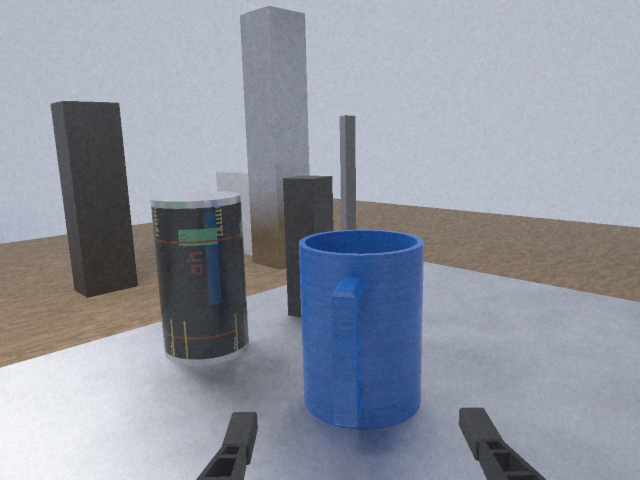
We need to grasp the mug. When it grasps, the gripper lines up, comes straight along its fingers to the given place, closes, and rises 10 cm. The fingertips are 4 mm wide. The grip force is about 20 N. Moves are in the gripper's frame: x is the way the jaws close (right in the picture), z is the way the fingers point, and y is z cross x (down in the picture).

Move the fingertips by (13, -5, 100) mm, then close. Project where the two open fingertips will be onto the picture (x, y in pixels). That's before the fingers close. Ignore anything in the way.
(305, 307) and (432, 304)

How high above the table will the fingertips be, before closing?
75 mm

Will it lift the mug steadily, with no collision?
Yes.

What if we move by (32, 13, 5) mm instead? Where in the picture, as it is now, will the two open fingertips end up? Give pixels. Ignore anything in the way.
(352, 446) and (545, 442)

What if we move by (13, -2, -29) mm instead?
(291, 474) and (536, 470)

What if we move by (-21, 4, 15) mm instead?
(205, 409) and (387, 405)

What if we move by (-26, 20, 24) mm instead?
(201, 434) and (373, 430)

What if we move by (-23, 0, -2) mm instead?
(188, 424) and (390, 420)
